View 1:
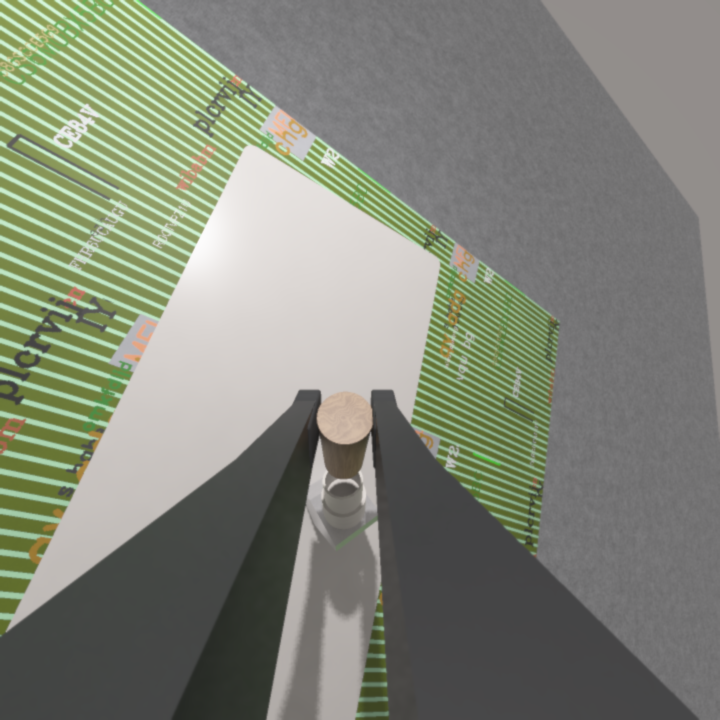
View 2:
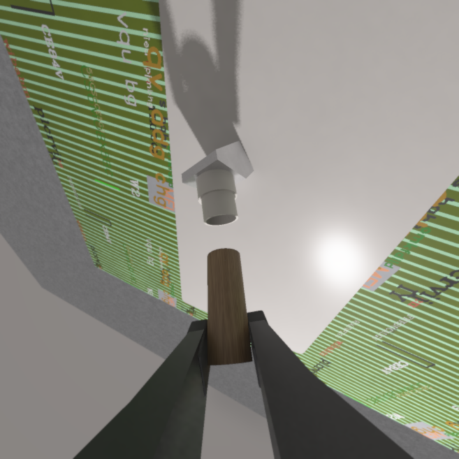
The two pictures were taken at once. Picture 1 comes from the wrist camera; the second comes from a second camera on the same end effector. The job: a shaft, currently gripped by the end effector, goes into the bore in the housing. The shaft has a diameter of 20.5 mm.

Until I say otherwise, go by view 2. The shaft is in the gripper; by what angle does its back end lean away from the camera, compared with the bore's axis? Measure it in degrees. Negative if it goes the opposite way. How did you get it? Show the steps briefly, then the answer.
If it were straight, the shaft would be seen about 83° from end-on
It's seen about 64° from end-on
Its back end leans 83 - 64 = 19° closer to the camera, so its leading end points farther from the camera
Final answer: -19
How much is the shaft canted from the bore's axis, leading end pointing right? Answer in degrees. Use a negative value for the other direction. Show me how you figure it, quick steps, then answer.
Leading end at (223, 256)
50 mm back along its center line: (229, 353)
If it were straight, that would be at (237, 346)
The difference has a component of 7.4 px left
At about 1.98 px/mm, that's 7.4 / 1.98 = 3.7 mm
Its back end leans asin(3.7 / 50) = 4° that way, so its leading end points right
Final answer: 4
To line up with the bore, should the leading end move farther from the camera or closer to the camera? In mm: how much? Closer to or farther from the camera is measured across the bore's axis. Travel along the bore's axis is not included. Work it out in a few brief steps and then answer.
View 2: leading end at (223, 256), bore at (221, 220)
View 1: leading end at (343, 458), bore at (342, 479)
Let g be the gap along the axis, d the offset away from view 2's camera, and s the offset to the right in view 2
s ≈ -1.8 mm
In view 2 it looks 22.2 mm out along the axis: 0.95 g + 0.32 d = 22.2
In view 1 it looks 9.8 mm out along the axis: 0.52 g + 0.84 d + 0.13 s = 9.8
Solving: g = 24.4 mm, d = -3.2 mm
Final answer: 3.2 mm farther
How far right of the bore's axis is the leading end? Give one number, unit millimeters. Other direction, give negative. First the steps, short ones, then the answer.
Leading end at (223, 256), bore at (221, 220)
Gap along the axis ≈ 24.6 mm
Pushed straight in, it lands at (218, 219)
Its miss has a component of 2.6 px left
Scale that way ≈ 1.49 px/mm
Offset = 2.6 / 1.49 = 1.7 mm
Final answer: -1.7
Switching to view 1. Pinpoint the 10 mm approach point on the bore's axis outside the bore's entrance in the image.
(342, 469)
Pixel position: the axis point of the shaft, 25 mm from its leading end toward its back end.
(344, 442)
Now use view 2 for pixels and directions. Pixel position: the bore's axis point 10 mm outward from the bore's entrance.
(223, 234)
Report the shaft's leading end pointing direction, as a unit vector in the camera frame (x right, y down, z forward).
[-0.07, -0.82, 0.57]
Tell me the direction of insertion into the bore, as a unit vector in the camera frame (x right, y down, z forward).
[-0.15, -0.95, 0.27]
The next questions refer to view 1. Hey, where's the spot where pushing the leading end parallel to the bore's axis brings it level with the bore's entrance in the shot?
(345, 485)
